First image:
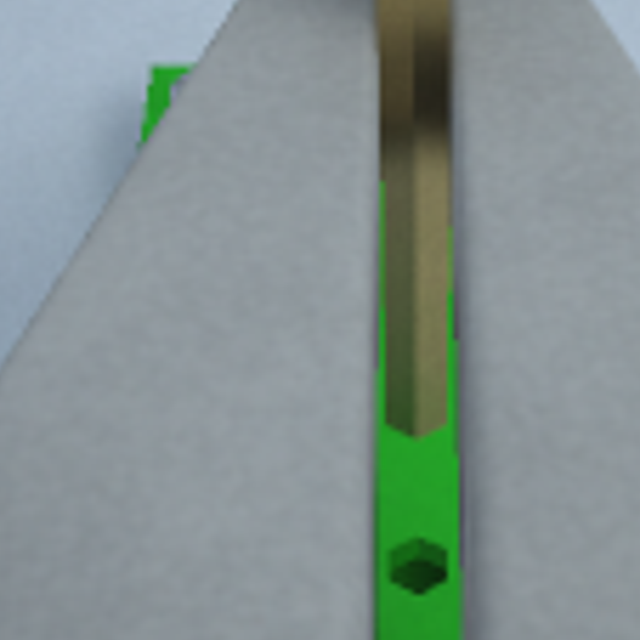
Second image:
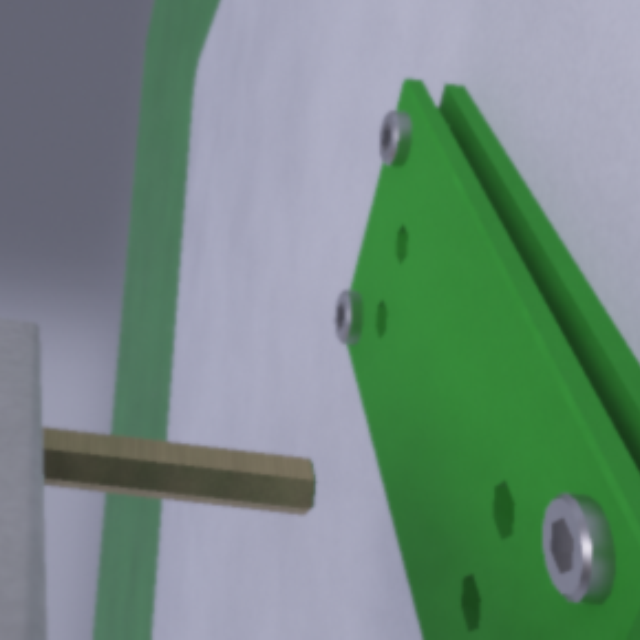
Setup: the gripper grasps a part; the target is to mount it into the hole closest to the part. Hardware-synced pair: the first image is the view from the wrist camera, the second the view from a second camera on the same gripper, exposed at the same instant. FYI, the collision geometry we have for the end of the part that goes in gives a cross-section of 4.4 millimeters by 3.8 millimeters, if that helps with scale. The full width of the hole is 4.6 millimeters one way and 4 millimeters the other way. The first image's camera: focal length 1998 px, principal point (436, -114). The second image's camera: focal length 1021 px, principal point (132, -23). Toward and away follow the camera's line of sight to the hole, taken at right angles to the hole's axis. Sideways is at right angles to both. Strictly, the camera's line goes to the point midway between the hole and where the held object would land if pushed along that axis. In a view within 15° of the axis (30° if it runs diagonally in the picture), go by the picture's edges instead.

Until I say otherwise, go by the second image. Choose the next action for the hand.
It's lined up and straight, so push it straight in.
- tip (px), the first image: (416, 413)
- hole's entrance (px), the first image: (418, 565)
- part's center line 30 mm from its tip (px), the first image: (414, 54)
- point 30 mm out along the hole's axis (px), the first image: (415, 259)
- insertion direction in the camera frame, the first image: [0.00, 0.80, 0.61]
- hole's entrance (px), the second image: (503, 510)
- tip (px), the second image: (310, 487)
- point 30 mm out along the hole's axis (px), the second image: (138, 467)
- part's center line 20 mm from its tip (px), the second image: (65, 458)
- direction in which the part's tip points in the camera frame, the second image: [0.99, 0.13, 0.03]
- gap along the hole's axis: 16.0 mm
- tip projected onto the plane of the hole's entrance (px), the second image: (503, 509)
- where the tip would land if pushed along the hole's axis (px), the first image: (418, 565)
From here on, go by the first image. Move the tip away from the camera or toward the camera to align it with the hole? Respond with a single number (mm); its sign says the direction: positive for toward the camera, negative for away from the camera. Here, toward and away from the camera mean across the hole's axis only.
0.0
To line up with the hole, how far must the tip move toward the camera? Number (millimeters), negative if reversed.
0.0
